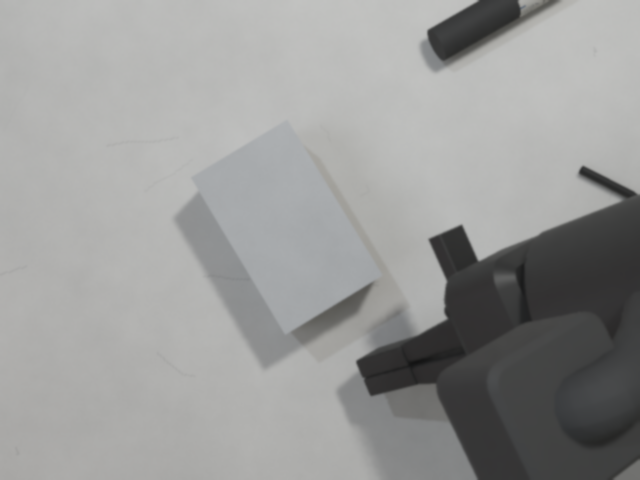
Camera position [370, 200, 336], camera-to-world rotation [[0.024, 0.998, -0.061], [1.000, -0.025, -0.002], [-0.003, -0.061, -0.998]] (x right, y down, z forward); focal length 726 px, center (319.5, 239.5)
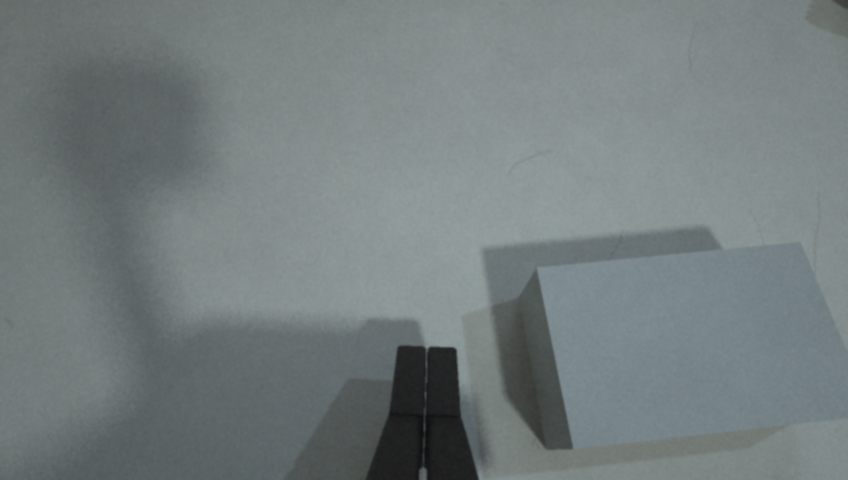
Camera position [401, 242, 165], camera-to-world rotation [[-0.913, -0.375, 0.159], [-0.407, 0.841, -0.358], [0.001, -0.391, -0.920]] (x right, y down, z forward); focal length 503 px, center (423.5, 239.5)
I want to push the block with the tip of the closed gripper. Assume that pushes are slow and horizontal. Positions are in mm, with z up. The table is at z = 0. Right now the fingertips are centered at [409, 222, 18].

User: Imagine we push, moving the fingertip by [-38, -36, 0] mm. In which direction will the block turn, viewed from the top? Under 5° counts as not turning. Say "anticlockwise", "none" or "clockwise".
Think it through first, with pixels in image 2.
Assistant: The push goes from [426, 371] to [590, 313].
In image 2, it goes mostly right.
The center of mass is at [670, 347]. Projected to the push's height, it's at [676, 345].
The push's line passes above the center of mass.
Pushing right, above the center of mass, turns it clockwise.
Answer: clockwise

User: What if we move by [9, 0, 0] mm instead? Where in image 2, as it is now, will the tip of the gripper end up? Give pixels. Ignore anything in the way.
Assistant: [398, 359]

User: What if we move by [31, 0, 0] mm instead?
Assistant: [329, 328]
